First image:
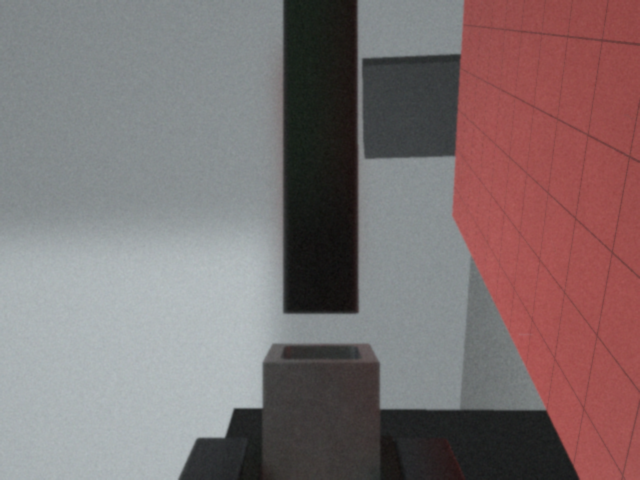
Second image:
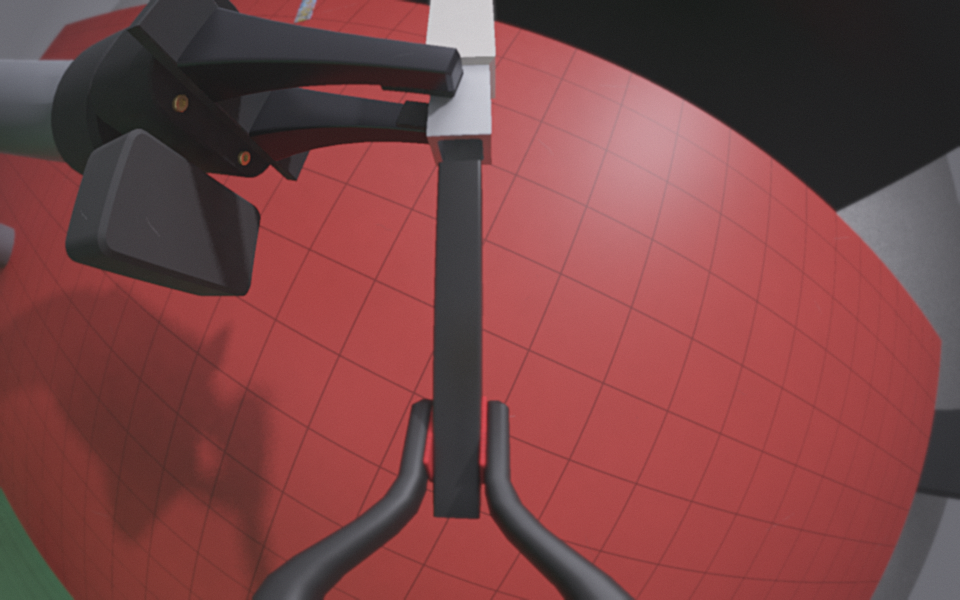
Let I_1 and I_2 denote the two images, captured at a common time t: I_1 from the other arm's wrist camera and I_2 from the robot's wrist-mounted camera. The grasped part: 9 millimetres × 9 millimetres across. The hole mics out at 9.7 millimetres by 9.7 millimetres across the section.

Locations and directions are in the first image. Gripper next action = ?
It's lined up and straight, so guide it straight in.
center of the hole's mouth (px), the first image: (320, 352)
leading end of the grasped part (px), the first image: (320, 309)
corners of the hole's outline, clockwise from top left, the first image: (284, 345), (357, 345), (362, 359), (279, 359)
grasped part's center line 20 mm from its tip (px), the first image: (320, 150)
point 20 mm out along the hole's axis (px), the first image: (320, 192)
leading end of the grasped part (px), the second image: (461, 171)
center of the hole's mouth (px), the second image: (461, 150)
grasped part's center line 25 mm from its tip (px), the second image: (459, 284)
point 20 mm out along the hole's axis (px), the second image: (460, 235)
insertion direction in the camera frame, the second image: [0.01, -0.99, 0.15]
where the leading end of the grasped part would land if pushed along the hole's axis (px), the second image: (461, 150)
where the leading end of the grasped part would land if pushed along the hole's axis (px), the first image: (320, 352)

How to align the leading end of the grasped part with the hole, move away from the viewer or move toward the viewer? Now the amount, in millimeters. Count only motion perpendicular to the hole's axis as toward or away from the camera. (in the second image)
0.0 mm
